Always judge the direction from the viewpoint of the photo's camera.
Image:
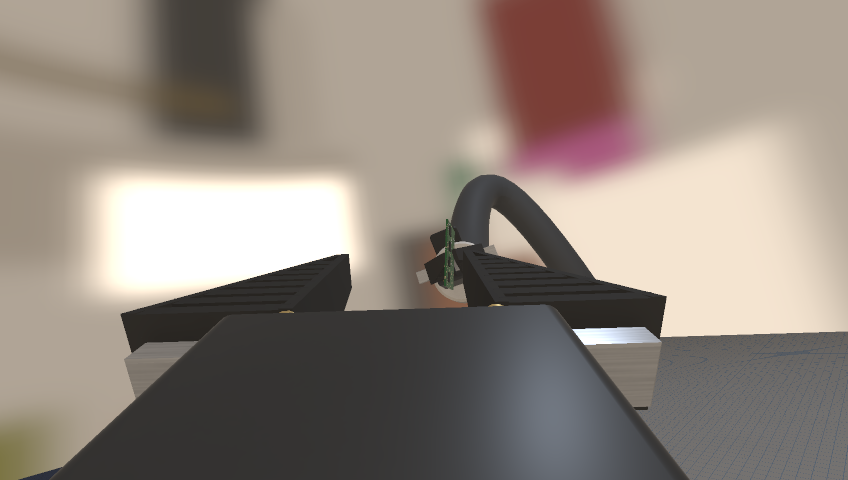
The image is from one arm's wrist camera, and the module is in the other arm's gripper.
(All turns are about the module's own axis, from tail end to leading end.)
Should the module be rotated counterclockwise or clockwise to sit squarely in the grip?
Counterclockwise
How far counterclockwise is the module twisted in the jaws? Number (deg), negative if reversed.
-20.8
